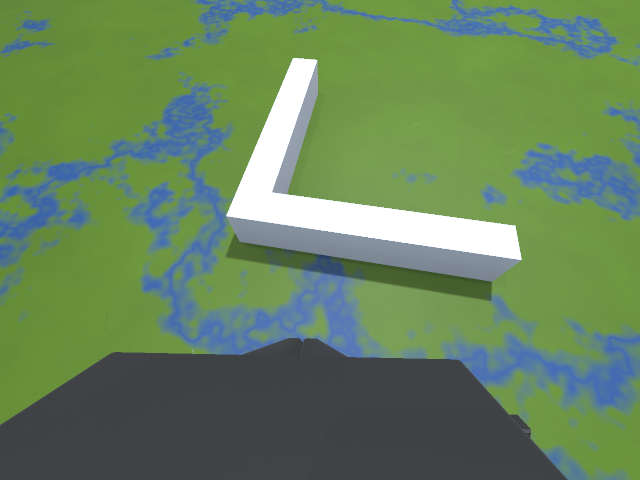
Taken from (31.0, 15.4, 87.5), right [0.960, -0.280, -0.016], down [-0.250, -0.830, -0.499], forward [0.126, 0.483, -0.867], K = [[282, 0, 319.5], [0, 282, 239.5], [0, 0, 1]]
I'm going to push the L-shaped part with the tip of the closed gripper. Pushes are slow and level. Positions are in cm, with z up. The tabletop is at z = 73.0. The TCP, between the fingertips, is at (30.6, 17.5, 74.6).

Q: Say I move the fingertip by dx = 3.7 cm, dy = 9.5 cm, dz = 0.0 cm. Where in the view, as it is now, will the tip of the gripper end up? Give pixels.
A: (322, 174)

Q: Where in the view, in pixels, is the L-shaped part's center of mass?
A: (322, 178)

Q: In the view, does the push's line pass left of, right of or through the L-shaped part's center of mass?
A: Through it

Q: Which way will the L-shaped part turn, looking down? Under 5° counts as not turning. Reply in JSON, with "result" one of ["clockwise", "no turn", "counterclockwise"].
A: {"result": "no turn"}

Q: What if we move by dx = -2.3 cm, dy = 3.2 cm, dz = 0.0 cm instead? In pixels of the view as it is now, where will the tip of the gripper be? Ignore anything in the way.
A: (238, 297)

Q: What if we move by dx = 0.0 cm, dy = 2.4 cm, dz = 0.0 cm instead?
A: (290, 299)

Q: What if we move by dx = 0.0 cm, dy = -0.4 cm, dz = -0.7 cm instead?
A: (306, 363)
